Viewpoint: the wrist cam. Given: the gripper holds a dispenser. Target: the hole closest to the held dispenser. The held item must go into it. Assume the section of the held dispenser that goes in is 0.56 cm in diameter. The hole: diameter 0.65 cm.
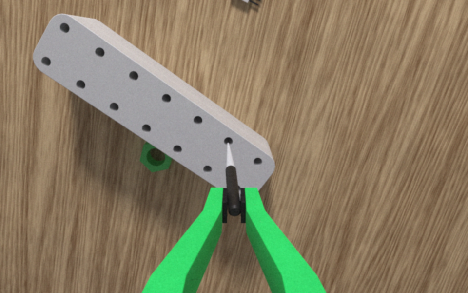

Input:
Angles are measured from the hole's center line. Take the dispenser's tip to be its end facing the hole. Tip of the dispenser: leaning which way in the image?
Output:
Left

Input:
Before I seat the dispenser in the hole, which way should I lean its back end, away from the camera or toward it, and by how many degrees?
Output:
Toward the camera, by 5 degrees.

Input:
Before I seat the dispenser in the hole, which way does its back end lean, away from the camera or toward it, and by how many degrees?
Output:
Away from the camera, by 5 degrees.

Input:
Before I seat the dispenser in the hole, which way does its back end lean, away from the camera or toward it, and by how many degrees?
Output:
Away from the camera, by 5 degrees.
